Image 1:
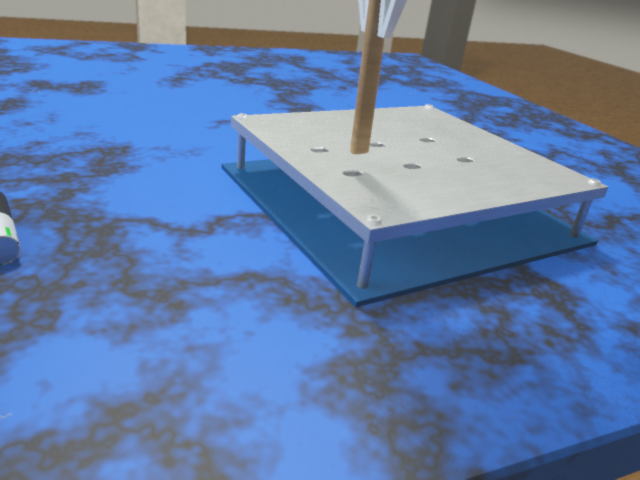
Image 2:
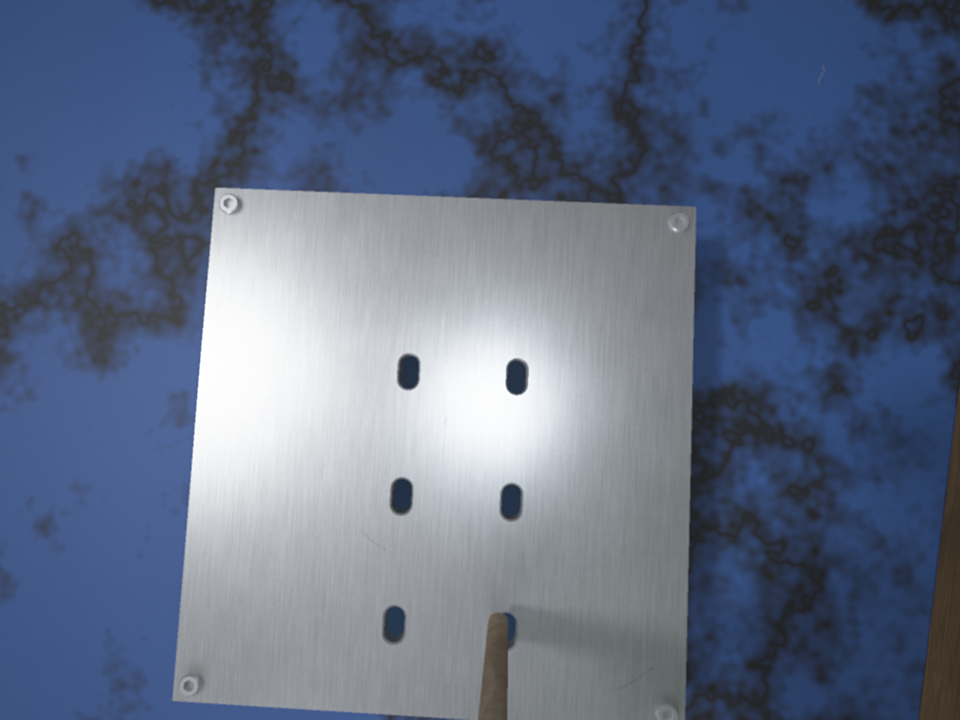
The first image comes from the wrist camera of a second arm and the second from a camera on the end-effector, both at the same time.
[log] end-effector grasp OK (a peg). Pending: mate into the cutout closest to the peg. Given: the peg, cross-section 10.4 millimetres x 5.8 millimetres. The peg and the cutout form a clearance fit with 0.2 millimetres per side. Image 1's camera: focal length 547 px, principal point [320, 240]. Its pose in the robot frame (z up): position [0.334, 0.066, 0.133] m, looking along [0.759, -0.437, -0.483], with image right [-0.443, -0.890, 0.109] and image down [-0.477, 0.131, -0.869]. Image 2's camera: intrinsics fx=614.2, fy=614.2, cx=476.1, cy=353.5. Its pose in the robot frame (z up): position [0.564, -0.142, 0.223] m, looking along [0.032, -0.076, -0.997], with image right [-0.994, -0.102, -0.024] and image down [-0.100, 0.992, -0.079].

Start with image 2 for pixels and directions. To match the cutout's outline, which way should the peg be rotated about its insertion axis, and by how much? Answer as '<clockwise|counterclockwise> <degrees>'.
clockwise 2.6

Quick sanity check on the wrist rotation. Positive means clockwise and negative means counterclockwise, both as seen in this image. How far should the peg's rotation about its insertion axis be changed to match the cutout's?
2.6°

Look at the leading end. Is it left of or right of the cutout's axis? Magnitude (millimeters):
2.3 mm left

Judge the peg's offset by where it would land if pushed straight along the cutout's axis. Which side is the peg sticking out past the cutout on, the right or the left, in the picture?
left

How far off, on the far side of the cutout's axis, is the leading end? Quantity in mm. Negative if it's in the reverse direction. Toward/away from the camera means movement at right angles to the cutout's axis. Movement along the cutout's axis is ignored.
-4.0

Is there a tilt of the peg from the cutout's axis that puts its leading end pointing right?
yes
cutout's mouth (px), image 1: [353, 173]
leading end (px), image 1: [359, 152]
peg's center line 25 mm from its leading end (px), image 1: [365, 103]
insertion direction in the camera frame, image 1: [-0.11, 0.87, 0.48]
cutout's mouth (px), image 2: [505, 631]
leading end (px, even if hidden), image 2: [498, 629]
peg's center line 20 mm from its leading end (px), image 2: [496, 658]
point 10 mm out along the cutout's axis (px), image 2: [506, 644]
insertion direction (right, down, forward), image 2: [0.02, 0.08, 1.00]
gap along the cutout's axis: 9.6 mm
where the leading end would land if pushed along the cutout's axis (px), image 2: [497, 618]
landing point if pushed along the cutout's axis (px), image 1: [356, 170]

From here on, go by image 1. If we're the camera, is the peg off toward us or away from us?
away from us

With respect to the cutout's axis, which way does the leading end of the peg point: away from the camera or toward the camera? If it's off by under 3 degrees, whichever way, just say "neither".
neither

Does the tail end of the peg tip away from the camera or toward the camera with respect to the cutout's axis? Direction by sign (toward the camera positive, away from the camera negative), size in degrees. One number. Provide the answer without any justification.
-1.5
